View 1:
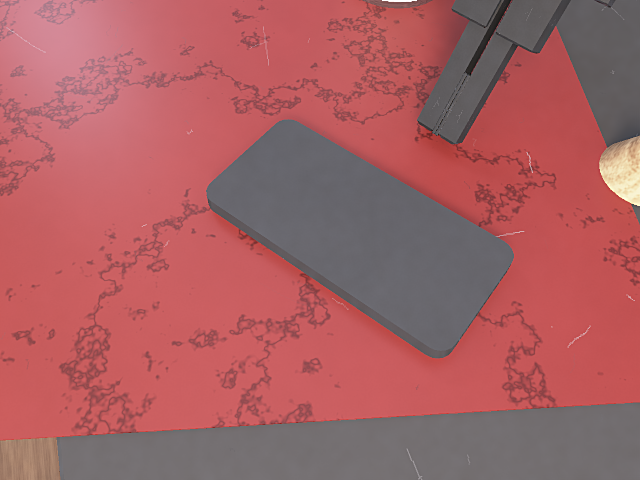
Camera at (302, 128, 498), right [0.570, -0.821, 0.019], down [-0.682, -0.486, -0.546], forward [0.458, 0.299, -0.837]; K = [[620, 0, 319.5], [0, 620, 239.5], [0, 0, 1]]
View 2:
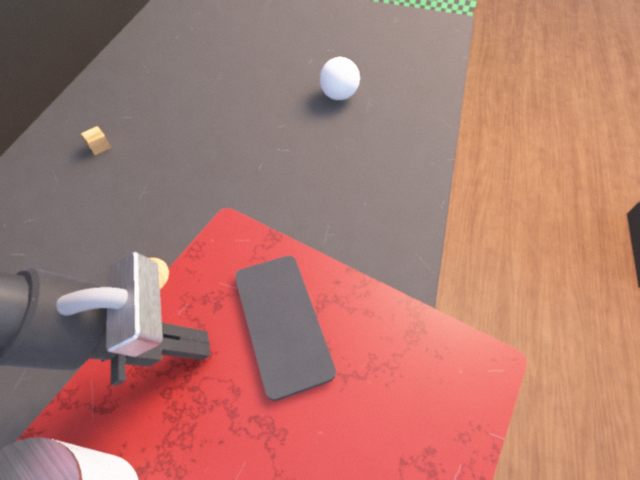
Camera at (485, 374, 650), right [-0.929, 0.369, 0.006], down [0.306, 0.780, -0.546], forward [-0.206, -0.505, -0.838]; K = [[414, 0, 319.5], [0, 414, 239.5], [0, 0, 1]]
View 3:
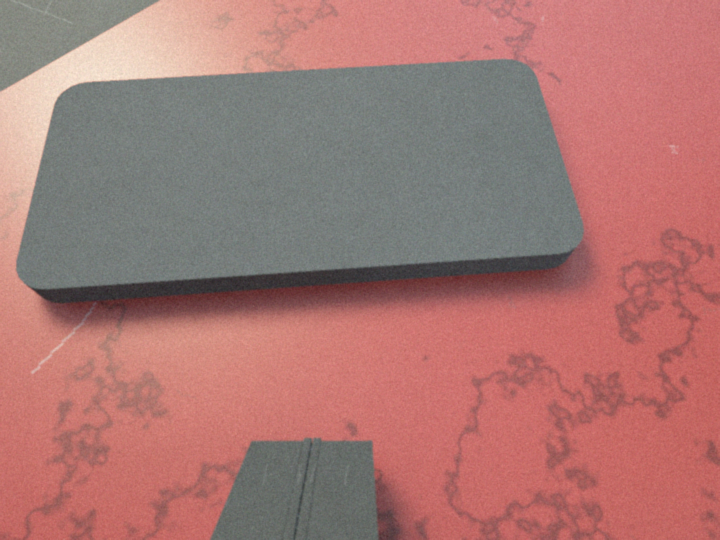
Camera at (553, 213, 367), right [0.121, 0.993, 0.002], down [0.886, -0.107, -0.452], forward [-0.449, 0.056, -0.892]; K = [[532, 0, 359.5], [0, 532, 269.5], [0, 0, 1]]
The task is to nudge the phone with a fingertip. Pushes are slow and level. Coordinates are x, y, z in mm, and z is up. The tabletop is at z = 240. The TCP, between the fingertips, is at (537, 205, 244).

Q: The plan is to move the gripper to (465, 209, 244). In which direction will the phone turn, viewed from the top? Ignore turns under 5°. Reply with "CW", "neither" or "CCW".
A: neither

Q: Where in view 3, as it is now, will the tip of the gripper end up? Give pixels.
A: (304, 188)

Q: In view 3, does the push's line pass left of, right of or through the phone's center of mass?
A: Through it
